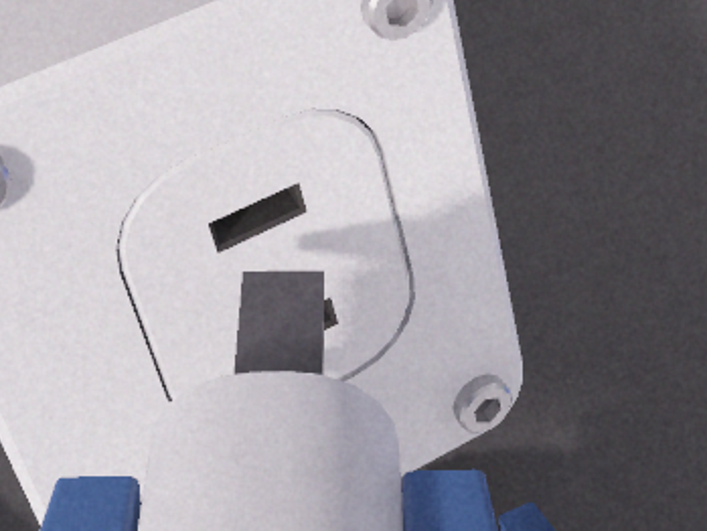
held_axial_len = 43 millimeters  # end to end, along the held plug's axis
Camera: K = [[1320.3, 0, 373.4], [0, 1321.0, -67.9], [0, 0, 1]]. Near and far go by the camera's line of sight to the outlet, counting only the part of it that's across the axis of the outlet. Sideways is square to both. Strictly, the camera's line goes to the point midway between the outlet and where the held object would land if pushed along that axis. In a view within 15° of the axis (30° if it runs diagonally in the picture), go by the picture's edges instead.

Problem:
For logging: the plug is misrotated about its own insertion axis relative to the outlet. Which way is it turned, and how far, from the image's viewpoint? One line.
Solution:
clockwise 11 degrees
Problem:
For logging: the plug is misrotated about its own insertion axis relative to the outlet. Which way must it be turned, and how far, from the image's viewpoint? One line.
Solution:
counterclockwise 11 degrees
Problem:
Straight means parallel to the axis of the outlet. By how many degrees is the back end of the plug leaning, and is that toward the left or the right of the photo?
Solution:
24°, toward the left.
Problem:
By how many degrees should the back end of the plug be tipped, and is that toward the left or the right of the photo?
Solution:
24°, toward the right.
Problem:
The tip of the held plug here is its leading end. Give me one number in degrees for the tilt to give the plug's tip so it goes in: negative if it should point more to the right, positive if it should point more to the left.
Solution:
+24°
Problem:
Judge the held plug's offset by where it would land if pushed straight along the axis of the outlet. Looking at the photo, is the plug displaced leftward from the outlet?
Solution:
Yes
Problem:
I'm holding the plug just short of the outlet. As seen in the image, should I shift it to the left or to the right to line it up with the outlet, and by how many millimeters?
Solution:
To the right, 1.7 mm
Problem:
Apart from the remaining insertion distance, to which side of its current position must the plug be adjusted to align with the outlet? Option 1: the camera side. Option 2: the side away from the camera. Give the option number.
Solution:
1
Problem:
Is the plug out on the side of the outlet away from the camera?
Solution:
Yes
